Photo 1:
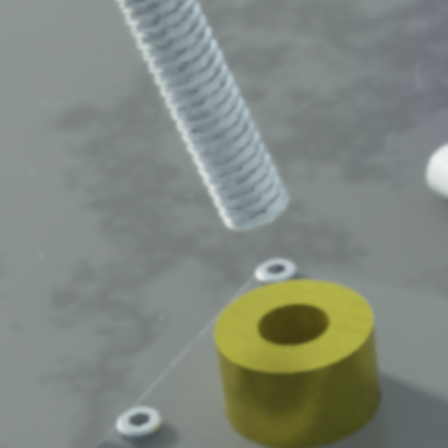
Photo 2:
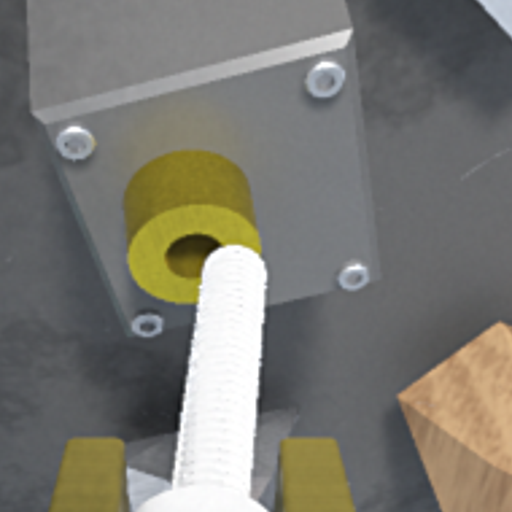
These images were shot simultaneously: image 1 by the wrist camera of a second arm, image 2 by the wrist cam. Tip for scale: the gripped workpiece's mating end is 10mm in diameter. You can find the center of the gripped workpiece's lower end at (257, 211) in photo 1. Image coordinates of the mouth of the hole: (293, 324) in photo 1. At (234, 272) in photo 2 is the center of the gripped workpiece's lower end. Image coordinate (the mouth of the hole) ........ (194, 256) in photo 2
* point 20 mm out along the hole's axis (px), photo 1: (277, 202)

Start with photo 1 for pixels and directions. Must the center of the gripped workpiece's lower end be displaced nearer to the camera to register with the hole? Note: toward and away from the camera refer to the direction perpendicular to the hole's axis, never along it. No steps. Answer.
yes
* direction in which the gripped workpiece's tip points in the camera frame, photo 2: [0.07, -0.73, 0.68]
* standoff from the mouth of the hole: 13 mm
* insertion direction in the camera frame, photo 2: [-0.11, -0.85, 0.51]
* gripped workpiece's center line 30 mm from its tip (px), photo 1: (173, 34)
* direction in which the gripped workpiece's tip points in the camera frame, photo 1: [0.38, 0.82, 0.43]
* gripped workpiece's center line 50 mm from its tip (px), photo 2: (209, 499)
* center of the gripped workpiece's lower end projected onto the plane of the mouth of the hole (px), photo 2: (225, 213)
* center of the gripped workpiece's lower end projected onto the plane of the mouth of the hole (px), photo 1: (268, 288)

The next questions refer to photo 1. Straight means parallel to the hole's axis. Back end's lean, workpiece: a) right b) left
b
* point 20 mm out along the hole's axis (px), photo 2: (207, 346)

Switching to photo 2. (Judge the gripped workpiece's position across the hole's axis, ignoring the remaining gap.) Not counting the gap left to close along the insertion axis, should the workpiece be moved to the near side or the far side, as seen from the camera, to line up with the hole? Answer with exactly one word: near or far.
far

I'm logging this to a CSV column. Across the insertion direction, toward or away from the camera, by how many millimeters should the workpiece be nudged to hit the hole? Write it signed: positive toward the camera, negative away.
-8
